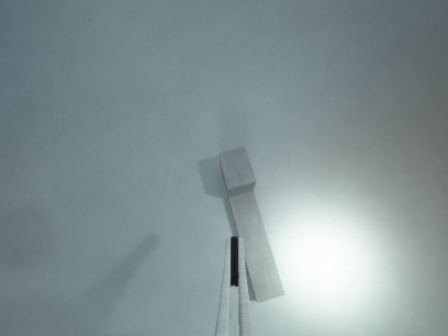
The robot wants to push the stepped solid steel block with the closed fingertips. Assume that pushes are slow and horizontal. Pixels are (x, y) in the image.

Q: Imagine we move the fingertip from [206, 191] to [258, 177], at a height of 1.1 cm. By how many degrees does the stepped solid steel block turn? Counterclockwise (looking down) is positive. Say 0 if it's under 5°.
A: -30
